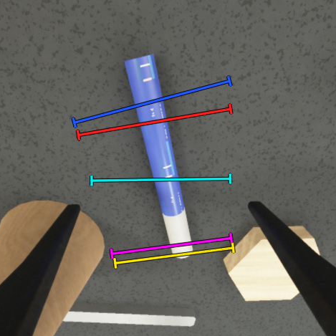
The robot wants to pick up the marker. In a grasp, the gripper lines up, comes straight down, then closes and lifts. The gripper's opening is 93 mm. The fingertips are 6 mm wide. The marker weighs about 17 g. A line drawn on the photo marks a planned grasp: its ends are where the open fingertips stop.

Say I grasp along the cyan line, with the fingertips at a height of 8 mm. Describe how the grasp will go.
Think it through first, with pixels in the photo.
Open fingertips: (91, 180) and (230, 178)
Way in: clear.
The fingers overlap it by 9 mm from their tips.
Width at the pads: 16 mm
Once gripped, the pads press on it about 10° from head-on.
Weight: about 17 g
Center of mass: (164, 173), 5 mm horizontally from the middle of where it's gripped
The pads can hold that.
Answer: It's held firmly, and lifts cleanly.
